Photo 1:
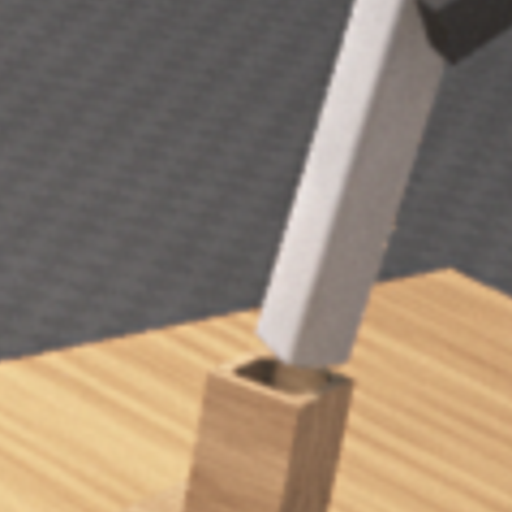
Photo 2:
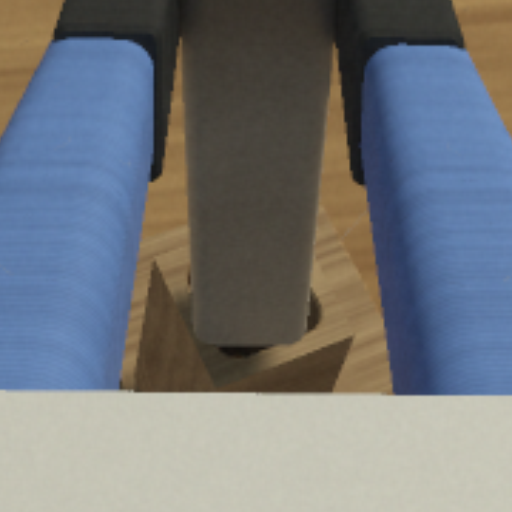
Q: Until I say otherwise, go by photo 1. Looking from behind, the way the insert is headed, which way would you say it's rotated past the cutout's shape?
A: Clockwise.

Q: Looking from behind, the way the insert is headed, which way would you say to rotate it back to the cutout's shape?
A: Counterclockwise.

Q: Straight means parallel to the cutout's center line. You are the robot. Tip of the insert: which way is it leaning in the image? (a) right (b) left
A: b

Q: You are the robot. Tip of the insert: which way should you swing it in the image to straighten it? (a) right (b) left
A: a

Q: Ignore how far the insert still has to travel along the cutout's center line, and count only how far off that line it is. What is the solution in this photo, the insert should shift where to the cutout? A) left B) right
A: A

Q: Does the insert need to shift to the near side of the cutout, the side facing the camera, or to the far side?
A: near

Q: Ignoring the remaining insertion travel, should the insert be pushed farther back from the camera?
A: No.

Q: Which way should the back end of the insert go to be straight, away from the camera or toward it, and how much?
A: Away from the camera, 3.7 degrees.
